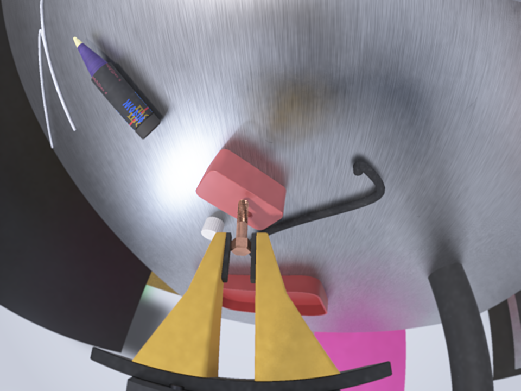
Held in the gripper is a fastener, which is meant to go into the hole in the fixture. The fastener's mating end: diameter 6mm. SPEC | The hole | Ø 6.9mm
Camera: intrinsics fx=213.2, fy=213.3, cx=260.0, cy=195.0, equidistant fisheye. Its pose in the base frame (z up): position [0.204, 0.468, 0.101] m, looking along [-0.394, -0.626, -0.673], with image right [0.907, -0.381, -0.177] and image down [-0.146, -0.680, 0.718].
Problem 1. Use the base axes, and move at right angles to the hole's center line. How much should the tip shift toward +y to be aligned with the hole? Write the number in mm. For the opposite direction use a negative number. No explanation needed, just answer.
-14.1

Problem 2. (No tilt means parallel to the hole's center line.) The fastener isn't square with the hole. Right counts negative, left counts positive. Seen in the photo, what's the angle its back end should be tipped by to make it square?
10°

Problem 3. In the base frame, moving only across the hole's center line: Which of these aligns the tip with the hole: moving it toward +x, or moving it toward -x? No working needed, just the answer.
-x

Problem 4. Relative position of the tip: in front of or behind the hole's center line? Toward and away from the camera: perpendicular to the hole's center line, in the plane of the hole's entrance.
in front

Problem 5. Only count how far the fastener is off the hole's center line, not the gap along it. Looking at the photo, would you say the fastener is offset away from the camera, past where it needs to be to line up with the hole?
No

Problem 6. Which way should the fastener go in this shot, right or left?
It should go right.

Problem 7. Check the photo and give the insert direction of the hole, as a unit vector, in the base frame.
[0.00, 0.00, -1.00]

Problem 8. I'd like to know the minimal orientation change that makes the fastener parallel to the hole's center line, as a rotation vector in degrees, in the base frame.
[-4, -10, 0]

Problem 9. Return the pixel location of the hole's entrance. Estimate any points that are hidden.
[246, 214]

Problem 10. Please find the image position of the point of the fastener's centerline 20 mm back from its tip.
[241, 232]

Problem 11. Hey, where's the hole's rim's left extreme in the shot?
[241, 213]

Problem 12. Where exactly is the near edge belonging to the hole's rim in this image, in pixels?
[247, 211]

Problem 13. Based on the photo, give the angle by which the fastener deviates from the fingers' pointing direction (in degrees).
4

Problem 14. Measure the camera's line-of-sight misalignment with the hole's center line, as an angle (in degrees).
54

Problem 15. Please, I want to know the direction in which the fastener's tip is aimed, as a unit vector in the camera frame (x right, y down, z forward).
[-0.01, -0.73, 0.68]

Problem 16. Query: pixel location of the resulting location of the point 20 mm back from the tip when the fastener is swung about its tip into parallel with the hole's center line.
[234, 231]

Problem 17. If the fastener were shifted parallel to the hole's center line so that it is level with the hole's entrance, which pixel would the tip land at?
[244, 198]
